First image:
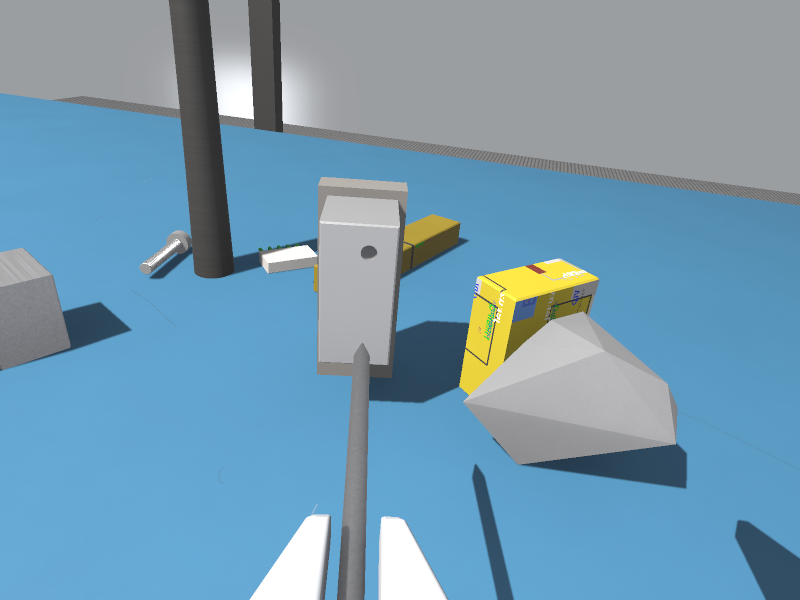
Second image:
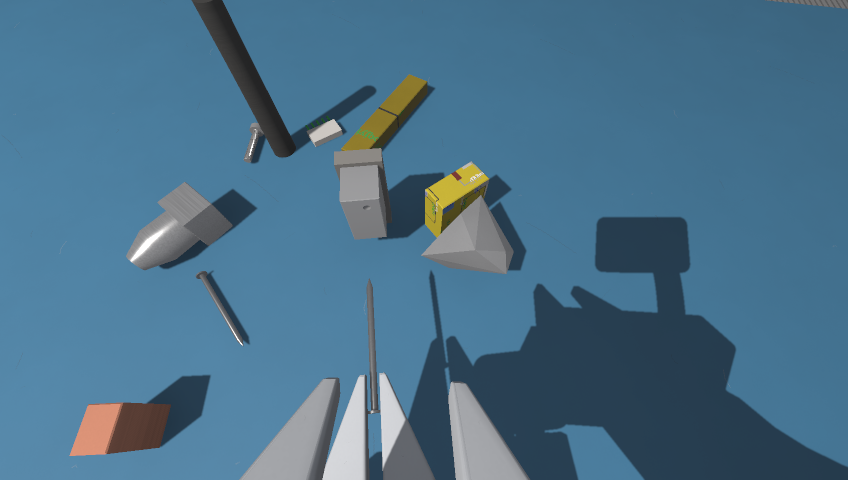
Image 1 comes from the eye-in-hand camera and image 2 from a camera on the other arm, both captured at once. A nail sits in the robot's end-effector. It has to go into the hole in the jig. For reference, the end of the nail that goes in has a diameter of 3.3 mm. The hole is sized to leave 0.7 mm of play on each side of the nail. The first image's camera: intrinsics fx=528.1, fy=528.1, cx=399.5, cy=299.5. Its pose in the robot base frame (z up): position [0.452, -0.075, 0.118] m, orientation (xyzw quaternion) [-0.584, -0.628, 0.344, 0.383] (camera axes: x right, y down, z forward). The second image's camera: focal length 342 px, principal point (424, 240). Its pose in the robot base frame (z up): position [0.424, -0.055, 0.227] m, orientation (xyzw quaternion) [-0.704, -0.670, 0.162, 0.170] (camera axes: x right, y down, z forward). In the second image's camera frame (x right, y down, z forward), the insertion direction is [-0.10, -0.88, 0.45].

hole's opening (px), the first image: (369, 253)
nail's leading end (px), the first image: (362, 343)
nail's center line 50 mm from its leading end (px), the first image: (352, 558)
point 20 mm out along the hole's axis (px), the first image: (367, 285)
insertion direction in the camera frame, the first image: [-0.03, -0.47, 0.88]
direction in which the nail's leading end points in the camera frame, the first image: [-0.04, -0.47, 0.88]
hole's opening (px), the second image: (367, 207)
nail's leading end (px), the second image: (369, 278)
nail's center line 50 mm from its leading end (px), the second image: (373, 380)
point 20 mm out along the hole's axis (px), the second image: (367, 238)
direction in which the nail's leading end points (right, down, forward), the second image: [-0.11, -0.88, 0.46]
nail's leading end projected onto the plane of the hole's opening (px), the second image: (367, 209)
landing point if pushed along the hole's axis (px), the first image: (367, 260)

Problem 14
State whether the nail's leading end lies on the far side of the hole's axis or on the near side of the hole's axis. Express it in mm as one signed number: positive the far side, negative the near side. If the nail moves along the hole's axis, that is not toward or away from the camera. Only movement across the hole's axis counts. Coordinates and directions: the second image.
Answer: +2.3

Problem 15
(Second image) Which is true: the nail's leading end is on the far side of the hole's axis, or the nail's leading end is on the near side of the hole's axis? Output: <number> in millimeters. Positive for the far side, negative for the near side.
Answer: +2.3

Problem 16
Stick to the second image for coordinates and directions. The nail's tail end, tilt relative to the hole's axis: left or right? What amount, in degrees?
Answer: right, 1°

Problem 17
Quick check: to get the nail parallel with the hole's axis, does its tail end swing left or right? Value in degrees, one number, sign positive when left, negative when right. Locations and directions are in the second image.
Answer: +1

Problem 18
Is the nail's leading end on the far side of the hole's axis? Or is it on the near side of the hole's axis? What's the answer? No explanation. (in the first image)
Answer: far side
